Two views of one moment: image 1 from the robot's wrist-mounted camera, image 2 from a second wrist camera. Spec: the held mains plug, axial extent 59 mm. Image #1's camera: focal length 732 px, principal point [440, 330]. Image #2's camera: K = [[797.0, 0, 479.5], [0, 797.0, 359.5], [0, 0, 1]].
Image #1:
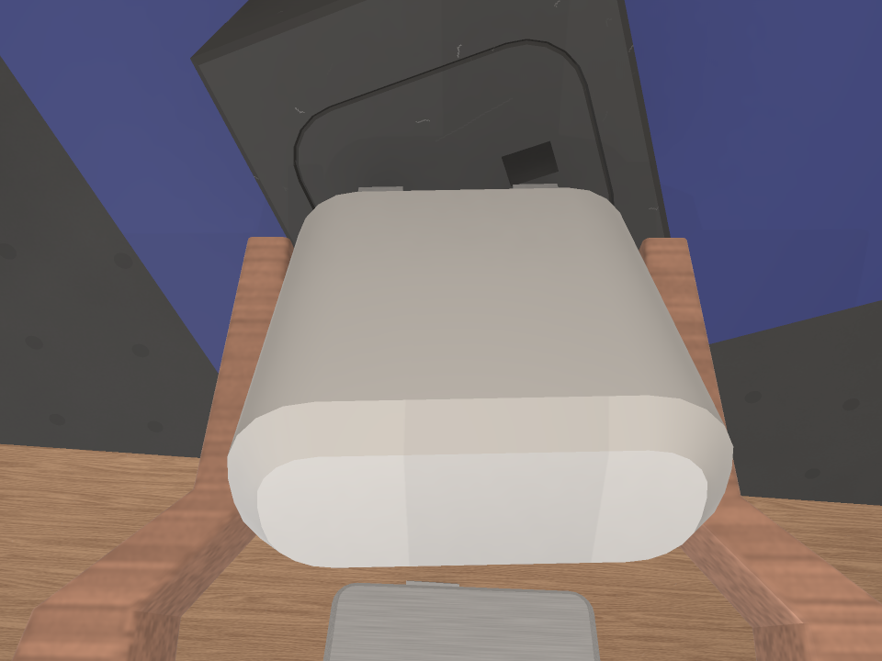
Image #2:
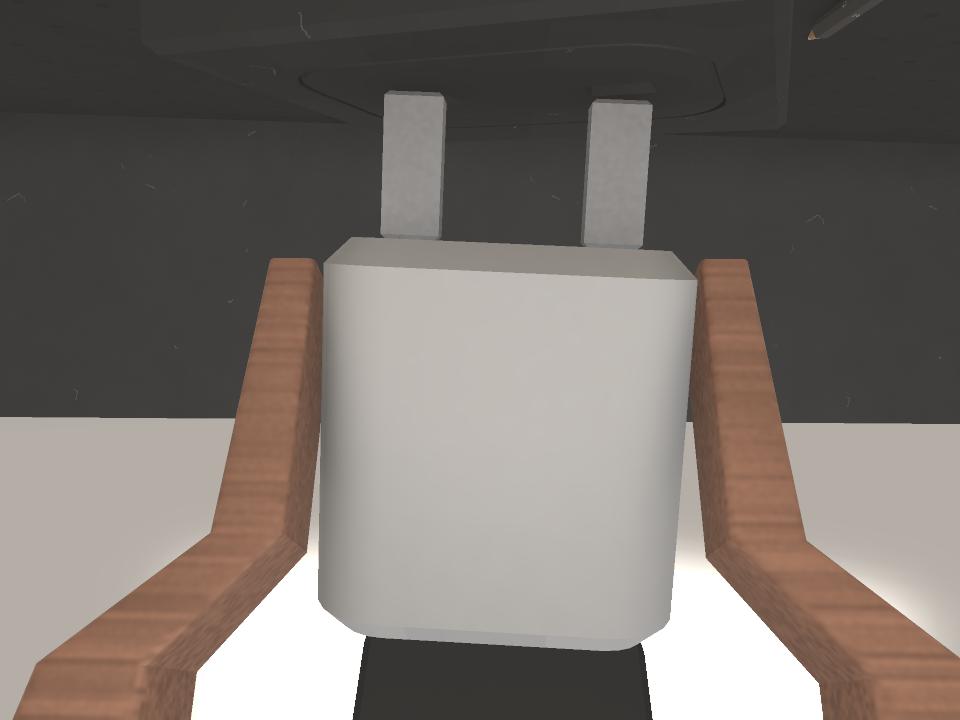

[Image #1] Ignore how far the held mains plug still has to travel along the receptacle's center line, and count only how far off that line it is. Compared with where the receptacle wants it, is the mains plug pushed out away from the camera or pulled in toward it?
Pushed out
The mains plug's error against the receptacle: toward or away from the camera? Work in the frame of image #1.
Away
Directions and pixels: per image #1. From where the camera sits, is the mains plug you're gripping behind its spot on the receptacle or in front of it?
Behind
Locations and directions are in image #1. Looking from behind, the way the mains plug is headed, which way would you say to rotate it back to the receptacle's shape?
Counterclockwise.
